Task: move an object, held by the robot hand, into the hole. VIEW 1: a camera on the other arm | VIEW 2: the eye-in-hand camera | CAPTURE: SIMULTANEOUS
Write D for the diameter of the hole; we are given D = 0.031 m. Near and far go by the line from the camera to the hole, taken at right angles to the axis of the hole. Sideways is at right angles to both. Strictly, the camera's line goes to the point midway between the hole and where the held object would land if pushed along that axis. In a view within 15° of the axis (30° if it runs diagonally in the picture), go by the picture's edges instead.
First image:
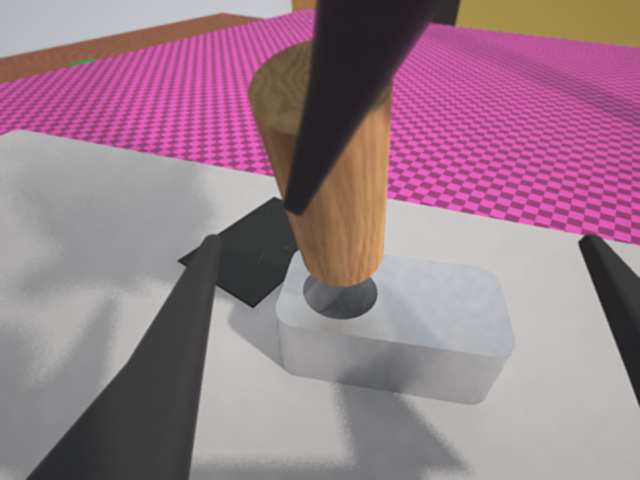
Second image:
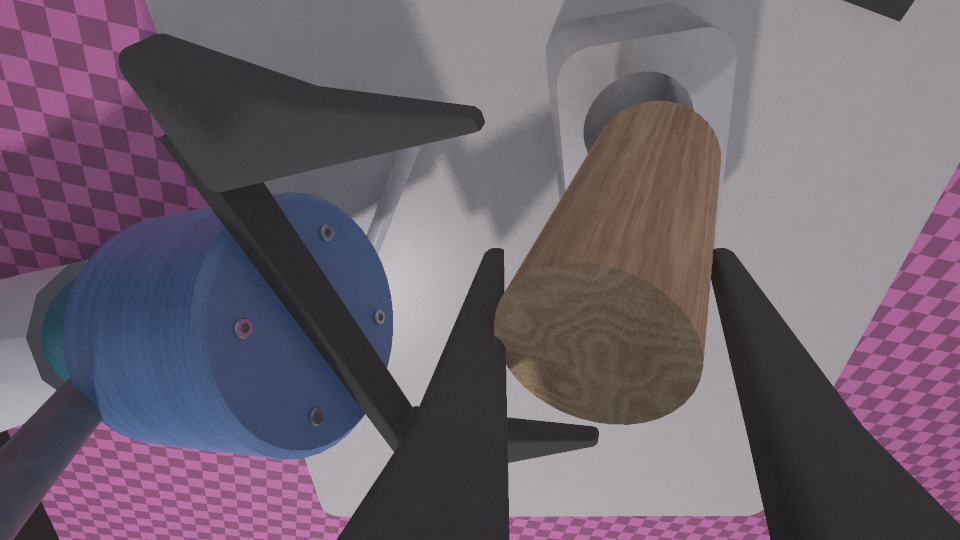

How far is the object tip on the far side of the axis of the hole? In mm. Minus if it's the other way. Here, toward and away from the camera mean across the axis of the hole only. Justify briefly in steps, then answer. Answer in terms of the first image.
The first image: tip at (342, 249), hole at (340, 290)
The second image: tip at (654, 162), hole at (638, 127)
Let g be the gap along the axis, d the offset away from the first image's camera, and s the offset to the right in the first image
s ≈ -0.3 mm
In the first image it looks 15.1 mm out along the axis: 0.69 g + 0.73 d = 15.1
In the second image it looks -1.0 mm across the axis (right is positive): 0.92 d - 0.4 s = -1.0
Solving: g = 23.2 mm, d = -1.2 mm
Answer: -1.2
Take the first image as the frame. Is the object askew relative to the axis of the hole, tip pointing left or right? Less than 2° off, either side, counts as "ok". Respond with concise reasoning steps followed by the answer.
Tip at (342, 249)
30 mm back along its center line: (335, 201)
If it were straight, that would be at (346, 177)
The difference has a component of 9.5 px left
At about 3.21 px/mm, that's 9.5 / 3.21 = 3.0 mm
Its rear end leans asin(3.0 / 30) = 6° that way, so its tip points right
Answer: Right
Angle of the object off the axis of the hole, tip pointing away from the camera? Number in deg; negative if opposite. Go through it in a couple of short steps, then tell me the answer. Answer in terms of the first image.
If it were straight, the object would be seen about 50° from end-on
It's seen about 29° from end-on
Its rear end leans 50 - 29 = 21° closer to the camera, so its tip points farther from the camera
Answer: 21
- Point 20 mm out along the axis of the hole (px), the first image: (342, 253)
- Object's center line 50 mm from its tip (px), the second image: (617, 270)
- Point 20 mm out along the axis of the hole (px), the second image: (656, 156)
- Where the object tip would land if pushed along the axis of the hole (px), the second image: (633, 127)
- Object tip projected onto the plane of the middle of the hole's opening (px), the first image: (339, 292)
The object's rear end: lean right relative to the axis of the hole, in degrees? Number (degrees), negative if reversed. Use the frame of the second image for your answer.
-17
